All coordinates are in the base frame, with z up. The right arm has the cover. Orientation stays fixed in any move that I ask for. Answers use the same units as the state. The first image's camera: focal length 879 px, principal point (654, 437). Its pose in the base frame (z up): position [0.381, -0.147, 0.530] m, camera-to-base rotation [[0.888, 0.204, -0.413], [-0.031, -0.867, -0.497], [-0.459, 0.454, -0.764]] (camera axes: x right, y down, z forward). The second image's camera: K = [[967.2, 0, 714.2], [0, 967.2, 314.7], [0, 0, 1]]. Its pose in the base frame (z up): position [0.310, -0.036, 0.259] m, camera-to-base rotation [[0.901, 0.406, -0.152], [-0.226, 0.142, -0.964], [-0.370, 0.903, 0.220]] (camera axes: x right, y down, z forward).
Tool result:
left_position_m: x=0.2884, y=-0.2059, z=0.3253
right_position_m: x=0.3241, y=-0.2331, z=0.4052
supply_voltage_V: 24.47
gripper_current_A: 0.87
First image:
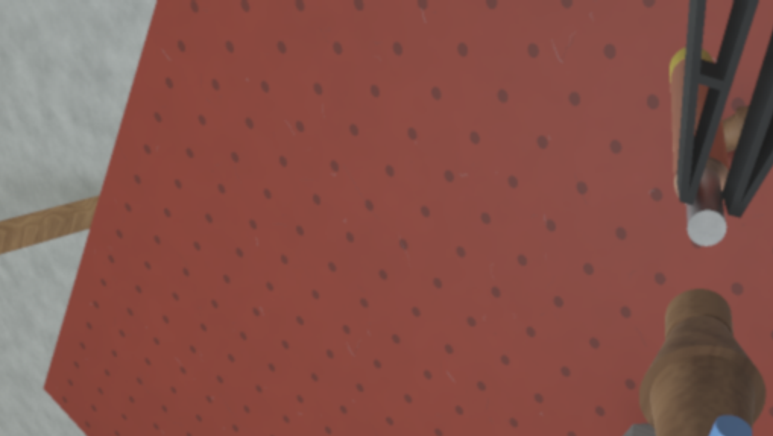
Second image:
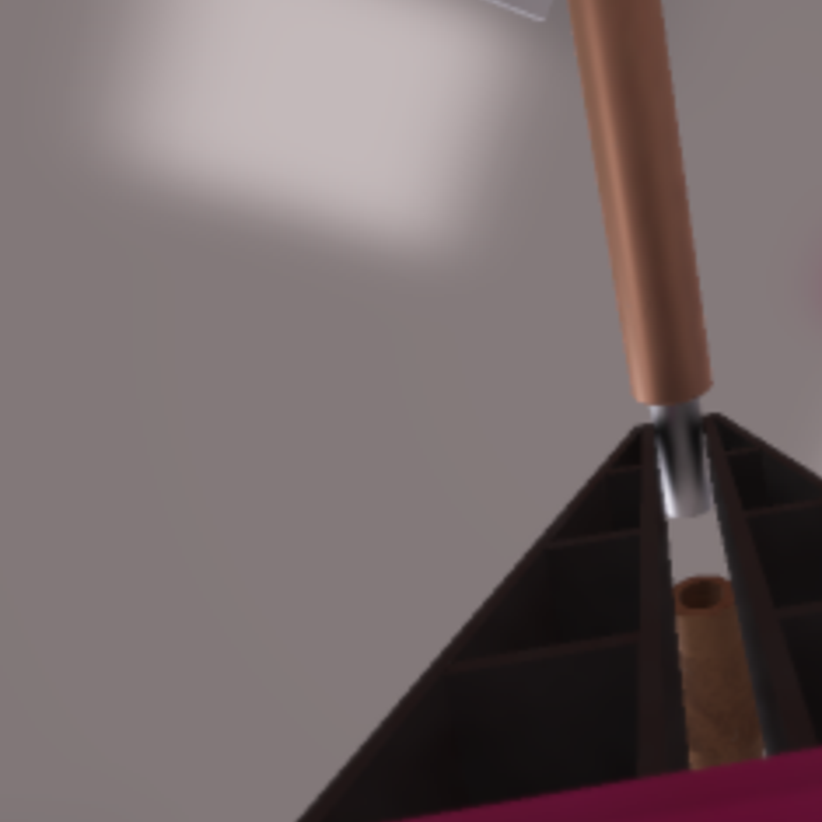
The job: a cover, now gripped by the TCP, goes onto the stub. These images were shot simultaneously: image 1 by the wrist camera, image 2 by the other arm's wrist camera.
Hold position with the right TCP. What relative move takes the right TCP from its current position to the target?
x=0.0000, y=0.0000, z=0.0000
